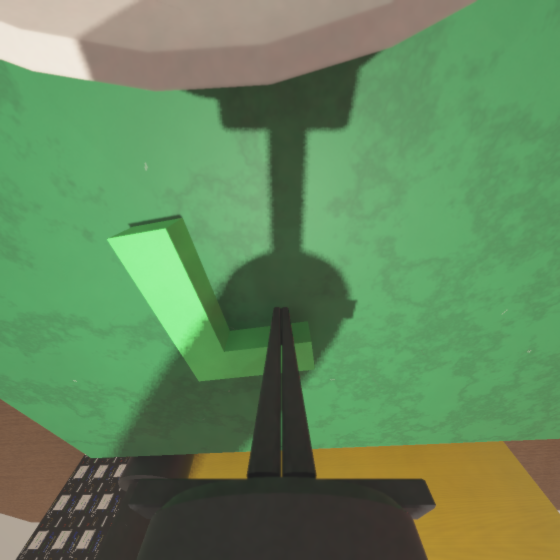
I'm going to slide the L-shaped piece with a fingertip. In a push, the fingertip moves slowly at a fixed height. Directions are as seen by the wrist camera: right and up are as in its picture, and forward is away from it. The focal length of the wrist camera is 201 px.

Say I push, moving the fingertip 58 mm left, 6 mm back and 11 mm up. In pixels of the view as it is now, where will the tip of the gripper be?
(189, 301)

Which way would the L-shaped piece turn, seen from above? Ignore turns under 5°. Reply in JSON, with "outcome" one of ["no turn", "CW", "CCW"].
{"outcome": "CCW"}

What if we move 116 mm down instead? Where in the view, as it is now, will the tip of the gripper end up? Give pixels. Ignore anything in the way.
(281, 490)
